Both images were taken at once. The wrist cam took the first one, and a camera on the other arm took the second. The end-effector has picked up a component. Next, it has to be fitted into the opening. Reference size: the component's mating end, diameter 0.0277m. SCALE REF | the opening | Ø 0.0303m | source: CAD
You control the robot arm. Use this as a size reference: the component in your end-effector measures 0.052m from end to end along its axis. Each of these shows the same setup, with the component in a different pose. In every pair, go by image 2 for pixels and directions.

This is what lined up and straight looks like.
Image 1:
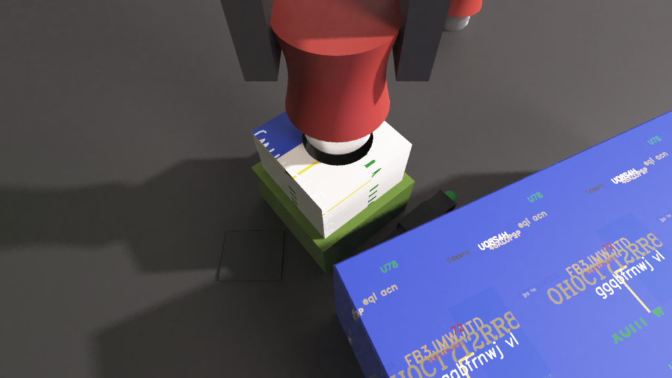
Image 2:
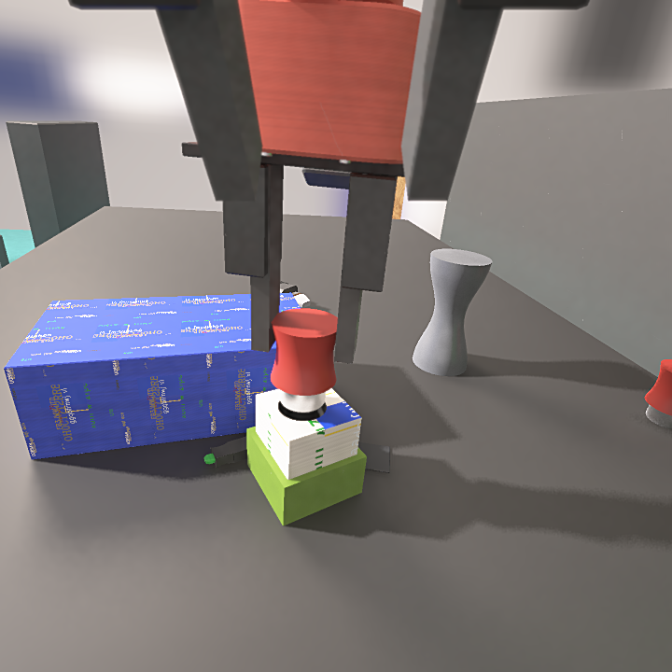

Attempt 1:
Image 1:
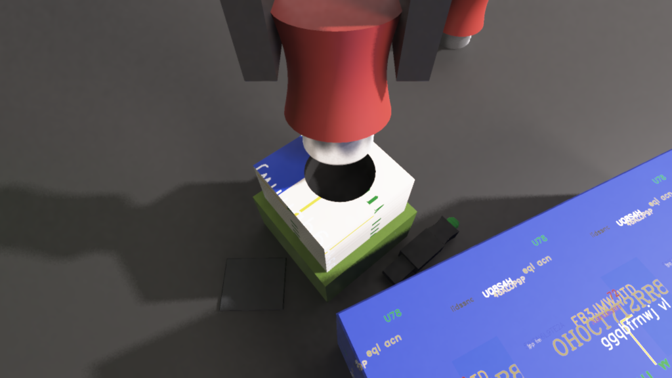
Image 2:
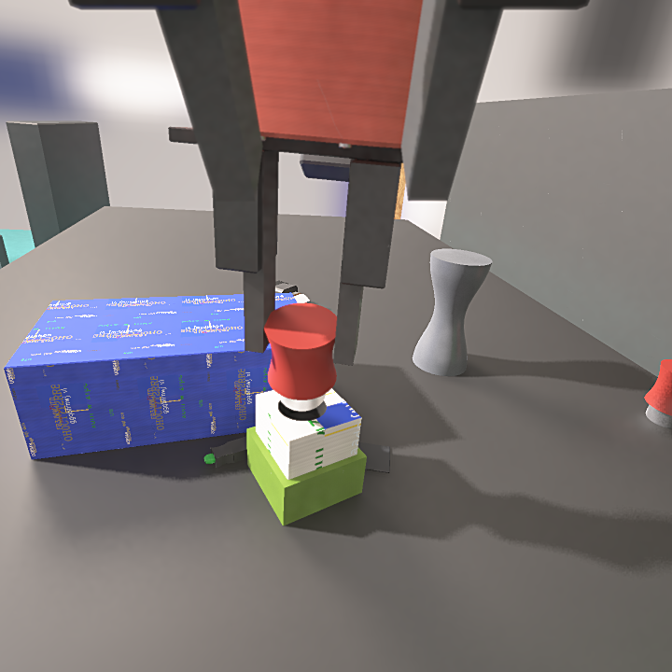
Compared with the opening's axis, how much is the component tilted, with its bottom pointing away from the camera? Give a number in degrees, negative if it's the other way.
13
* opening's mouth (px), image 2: (302, 406)
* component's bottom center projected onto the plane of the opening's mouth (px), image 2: (301, 411)
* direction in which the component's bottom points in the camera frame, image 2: [-0.05, 0.78, 0.63]
